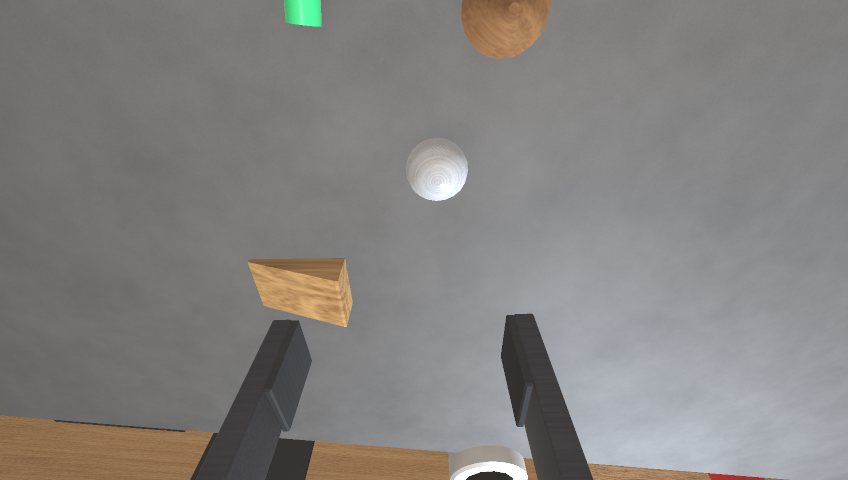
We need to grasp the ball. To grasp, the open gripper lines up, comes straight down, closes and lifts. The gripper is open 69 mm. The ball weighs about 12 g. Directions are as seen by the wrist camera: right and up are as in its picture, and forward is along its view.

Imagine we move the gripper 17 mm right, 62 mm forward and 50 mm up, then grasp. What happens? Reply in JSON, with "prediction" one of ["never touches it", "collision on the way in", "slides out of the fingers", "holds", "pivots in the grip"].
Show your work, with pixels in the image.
Open fingertips: (377, 212) and (507, 208)
Their height above the table: 37 mm
Way in: clear.
Between the pads: nothing. They close 4 mm short of it.
Answer: {"prediction": "never touches it"}

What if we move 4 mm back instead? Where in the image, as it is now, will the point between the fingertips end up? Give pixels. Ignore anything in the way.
(403, 341)

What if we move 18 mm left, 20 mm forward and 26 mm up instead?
(361, 259)

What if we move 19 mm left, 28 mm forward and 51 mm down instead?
(363, 438)

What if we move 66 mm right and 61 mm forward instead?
(535, 305)

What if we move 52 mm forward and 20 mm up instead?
(410, 269)

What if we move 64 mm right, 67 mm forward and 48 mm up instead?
(529, 215)

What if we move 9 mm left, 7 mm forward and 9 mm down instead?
(380, 355)

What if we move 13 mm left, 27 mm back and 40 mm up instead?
(352, 217)
